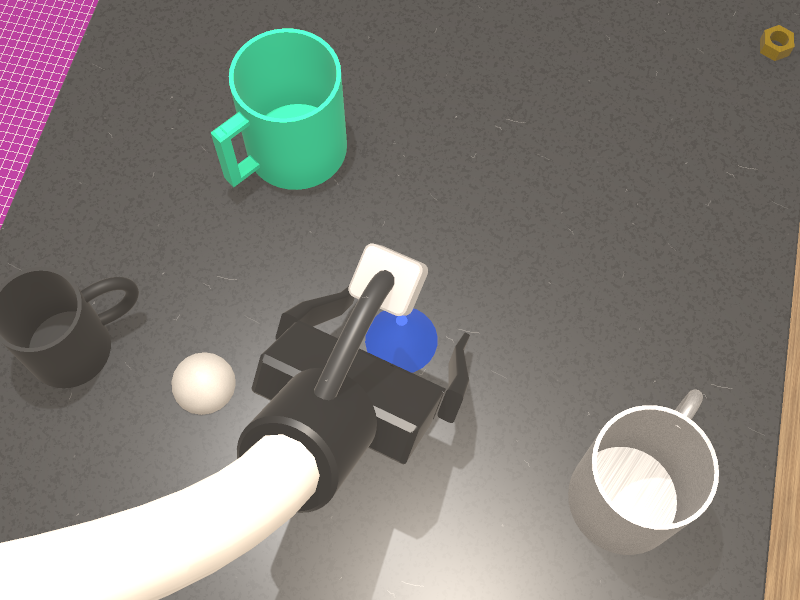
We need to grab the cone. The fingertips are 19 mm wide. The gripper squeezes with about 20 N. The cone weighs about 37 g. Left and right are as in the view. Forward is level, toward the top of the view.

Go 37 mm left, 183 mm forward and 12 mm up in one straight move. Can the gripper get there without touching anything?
No
